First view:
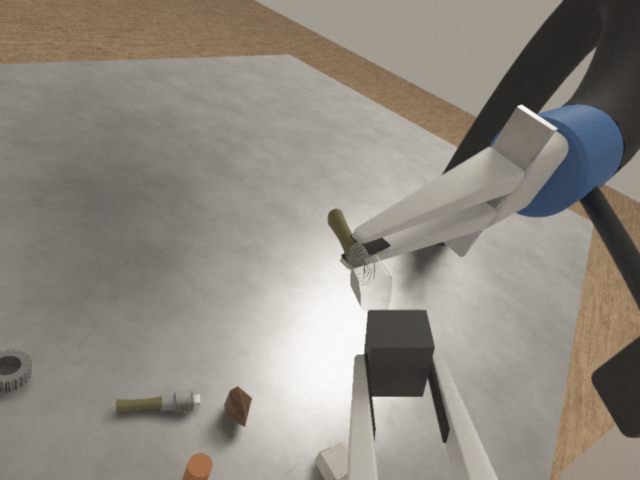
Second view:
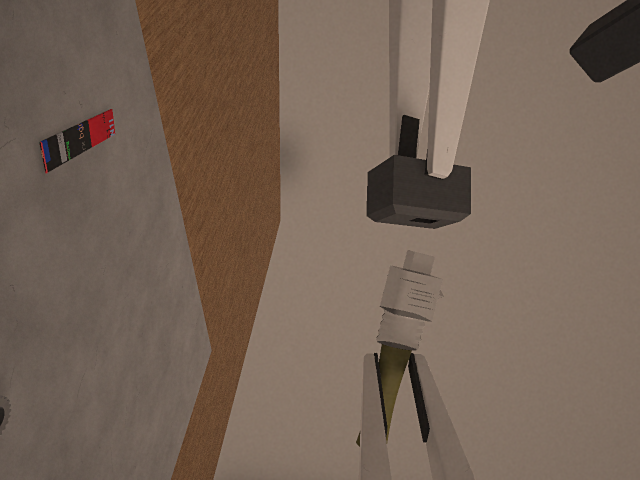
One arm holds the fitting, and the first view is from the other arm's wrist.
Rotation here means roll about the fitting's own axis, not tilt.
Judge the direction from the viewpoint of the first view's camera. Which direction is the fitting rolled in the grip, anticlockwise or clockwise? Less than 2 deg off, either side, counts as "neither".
Anticlockwise
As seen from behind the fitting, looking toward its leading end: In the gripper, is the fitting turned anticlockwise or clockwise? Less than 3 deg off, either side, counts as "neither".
Clockwise
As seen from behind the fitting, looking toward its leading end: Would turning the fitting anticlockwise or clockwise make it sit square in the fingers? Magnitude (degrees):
Anticlockwise, 17 deg
